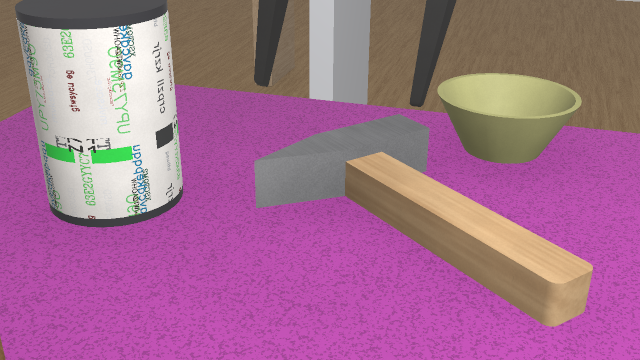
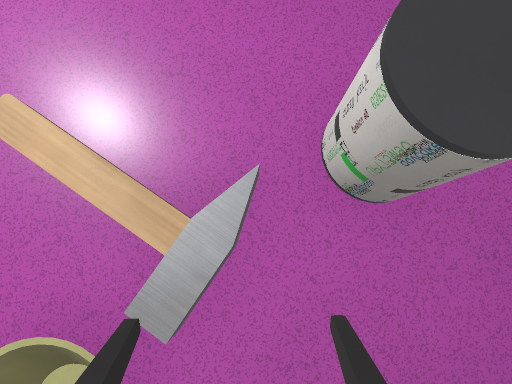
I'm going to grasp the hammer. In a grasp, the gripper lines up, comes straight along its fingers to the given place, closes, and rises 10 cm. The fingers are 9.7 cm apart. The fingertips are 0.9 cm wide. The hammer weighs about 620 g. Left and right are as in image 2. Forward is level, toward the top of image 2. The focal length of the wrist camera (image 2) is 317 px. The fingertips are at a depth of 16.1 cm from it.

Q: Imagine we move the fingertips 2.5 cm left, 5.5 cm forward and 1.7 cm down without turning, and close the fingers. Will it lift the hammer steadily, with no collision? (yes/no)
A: no

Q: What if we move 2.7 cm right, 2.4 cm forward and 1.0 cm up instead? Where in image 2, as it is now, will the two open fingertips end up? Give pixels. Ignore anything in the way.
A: [191, 276] and [387, 273]

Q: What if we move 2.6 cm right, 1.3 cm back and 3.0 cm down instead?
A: [200, 335] and [363, 333]

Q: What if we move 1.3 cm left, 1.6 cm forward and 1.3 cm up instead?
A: [104, 294] and [307, 291]
